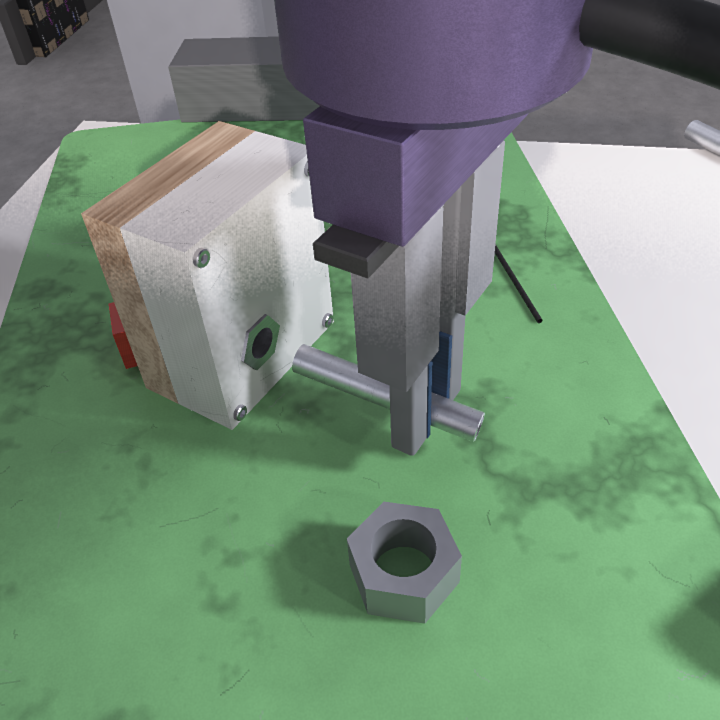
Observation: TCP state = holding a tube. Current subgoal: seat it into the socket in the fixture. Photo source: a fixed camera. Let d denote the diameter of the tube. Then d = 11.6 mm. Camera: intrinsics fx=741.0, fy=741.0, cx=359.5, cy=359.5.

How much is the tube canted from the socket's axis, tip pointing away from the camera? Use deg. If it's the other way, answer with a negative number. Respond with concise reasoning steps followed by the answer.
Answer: If it were straight, the tube would be seen about 62° from end-on
It's seen about 71° from end-on
Its back end leans 71 - 62 = 9° farther from the camera, so its tip points closer to the camera
Final answer: -9
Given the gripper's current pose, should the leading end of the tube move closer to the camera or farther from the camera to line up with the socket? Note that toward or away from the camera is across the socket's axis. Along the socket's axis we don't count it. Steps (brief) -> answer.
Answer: Tip at (299, 358), socket at (262, 343)
Gap along the axis ≈ 16.1 mm
Pushed straight in, it lands at (265, 344)
Its miss has a component of 3.7 px farther from the camera
Scale that way ≈ 1.33 px/mm
Offset = 3.7 / 1.33 = 2.8 mm
Final answer: Closer
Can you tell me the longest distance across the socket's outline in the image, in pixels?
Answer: 33
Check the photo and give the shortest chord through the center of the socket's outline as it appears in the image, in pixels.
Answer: 17
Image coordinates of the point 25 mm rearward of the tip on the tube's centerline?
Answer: (357, 380)
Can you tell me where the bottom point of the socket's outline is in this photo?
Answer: (255, 358)
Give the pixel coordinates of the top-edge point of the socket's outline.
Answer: (268, 328)
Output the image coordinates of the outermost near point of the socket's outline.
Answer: (254, 339)
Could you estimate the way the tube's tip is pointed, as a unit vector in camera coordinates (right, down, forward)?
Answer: [-0.91, -0.34, 0.25]
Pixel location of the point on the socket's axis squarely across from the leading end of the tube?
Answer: (295, 357)
